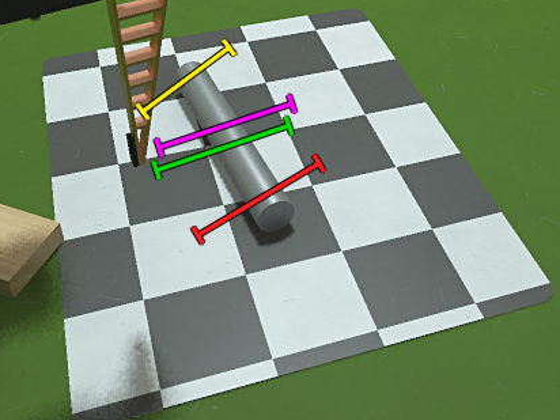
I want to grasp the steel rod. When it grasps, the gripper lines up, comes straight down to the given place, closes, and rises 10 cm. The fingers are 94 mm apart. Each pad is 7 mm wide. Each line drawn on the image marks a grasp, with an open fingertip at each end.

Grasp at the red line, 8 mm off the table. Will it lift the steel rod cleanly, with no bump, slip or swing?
No
